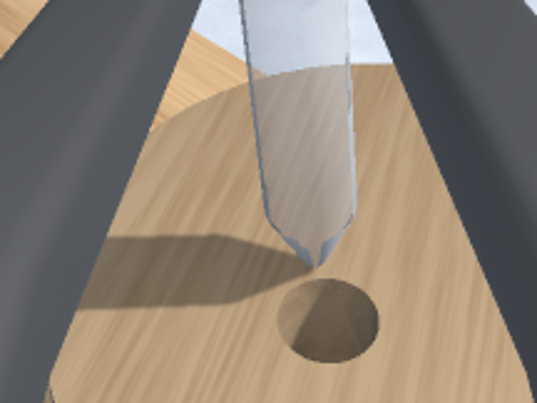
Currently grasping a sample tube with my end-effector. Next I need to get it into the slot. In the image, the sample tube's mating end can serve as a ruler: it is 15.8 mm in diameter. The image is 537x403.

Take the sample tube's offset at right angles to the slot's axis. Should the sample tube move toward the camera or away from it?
toward
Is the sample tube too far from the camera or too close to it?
Too far from the camera, by 11.2 mm.
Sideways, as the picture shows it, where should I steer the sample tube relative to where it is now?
Further right
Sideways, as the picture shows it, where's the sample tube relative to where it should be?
Too far left
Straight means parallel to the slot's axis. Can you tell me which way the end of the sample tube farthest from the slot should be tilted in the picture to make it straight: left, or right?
Right
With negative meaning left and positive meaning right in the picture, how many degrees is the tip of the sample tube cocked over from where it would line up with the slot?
3°
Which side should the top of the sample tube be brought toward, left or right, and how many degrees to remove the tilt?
Right, 3°
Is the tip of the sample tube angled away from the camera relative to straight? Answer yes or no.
yes
